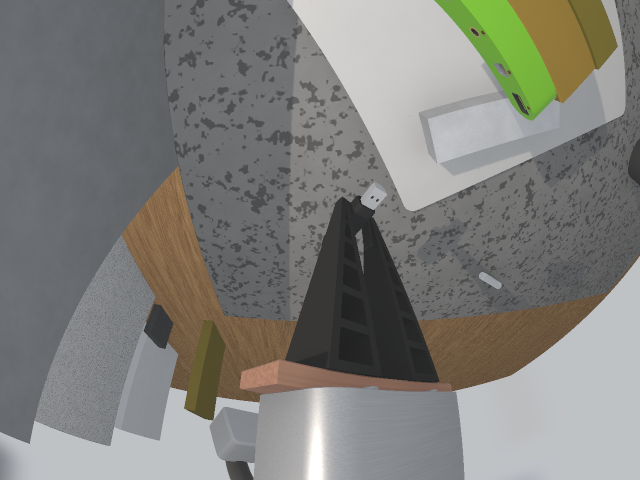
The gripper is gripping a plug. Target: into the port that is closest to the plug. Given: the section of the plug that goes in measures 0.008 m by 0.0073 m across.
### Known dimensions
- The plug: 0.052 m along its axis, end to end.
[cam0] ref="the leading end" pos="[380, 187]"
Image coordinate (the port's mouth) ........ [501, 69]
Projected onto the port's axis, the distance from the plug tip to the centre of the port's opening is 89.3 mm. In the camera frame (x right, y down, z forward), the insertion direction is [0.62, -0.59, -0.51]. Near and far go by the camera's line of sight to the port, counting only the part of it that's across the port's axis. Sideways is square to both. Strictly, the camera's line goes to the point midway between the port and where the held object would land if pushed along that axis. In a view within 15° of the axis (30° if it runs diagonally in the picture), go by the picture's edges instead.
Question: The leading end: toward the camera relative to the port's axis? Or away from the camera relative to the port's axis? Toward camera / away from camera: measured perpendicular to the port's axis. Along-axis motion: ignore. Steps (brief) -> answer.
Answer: Leading end at [380, 187], port at [501, 69]
Gap along the axis ≈ 89.3 mm
Pushed straight in, it lands at [500, 72]
Its miss has a component of 2.2 px away from the camera
Scale that way ≈ 0.74 px/mm
Offset = 2.2 / 0.74 = 3.0 mm
Answer: away
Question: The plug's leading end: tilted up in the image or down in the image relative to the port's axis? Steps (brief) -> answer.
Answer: Leading end at [380, 187]
20 mm back along its center line: [357, 213]
If it were straight, that would be at [354, 211]
The difference has a component of 3.8 px down in the image
At about 1.82 px/mm, that's 3.8 / 1.82 = 2.1 mm
Its rear end leans asin(2.1 / 20) = 6° that way, so its leading end points up in the image
Answer: up
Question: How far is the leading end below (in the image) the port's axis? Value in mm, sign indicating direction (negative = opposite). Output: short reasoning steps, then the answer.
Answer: Leading end at [380, 187], port at [501, 69]
Gap along the axis ≈ 89.3 mm
Pushed straight in, it lands at [500, 72]
Its miss has a component of 2.0 px down in the image
Scale that way ≈ 2.11 px/mm
Offset = 2.0 / 2.11 = 0.9 mm
Answer: 0.9
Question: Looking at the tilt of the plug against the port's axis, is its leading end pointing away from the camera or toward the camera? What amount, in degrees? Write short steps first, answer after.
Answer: If it were straight, the plug would be seen about 103° from end-on
It's seen about 106° from end-on
Its rear end leans 106 - 103 = 3° away from the camera, so its leading end points toward the camera
Answer: toward, 3 degrees
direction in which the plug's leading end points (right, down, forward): [0.53, -0.64, -0.55]
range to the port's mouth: 14.0 cm
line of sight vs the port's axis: 65 degrees
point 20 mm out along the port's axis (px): [475, 93]
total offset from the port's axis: 3.2 mm
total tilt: 7 degrees
